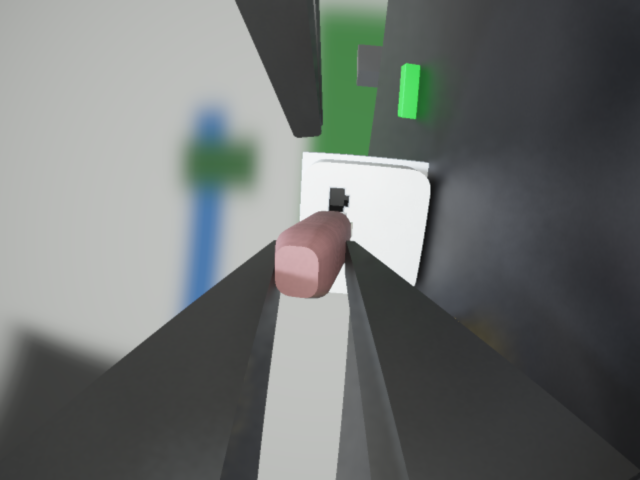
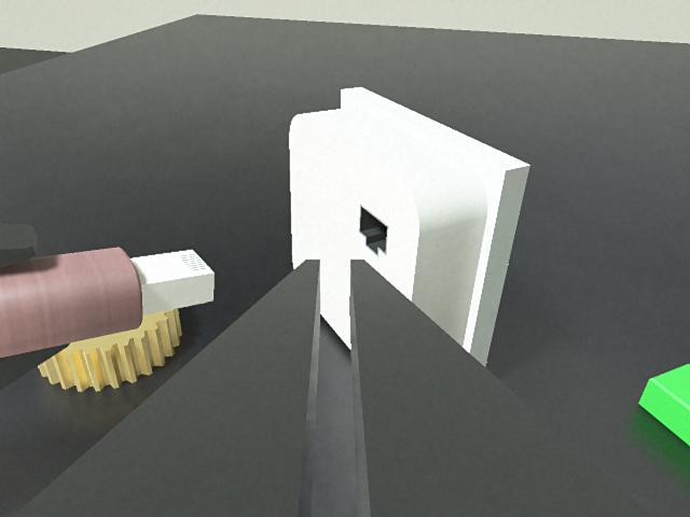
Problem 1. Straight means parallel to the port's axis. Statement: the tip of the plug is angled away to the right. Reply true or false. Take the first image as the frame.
true
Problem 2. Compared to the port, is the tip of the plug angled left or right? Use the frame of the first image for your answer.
Right.
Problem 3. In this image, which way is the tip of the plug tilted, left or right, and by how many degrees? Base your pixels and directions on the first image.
Right, 8 degrees
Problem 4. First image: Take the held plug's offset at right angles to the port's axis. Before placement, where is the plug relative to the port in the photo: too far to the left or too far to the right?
It's too far to the right.
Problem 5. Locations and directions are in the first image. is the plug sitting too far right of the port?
yes
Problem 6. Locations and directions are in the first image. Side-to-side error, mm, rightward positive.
1.4 mm
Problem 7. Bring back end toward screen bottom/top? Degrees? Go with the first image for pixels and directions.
Toward screen bottom, 6°
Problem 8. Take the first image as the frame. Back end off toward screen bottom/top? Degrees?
Toward screen top, 6°
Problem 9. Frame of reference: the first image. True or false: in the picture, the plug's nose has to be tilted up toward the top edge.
True
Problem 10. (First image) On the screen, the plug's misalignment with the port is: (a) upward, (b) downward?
(b) downward
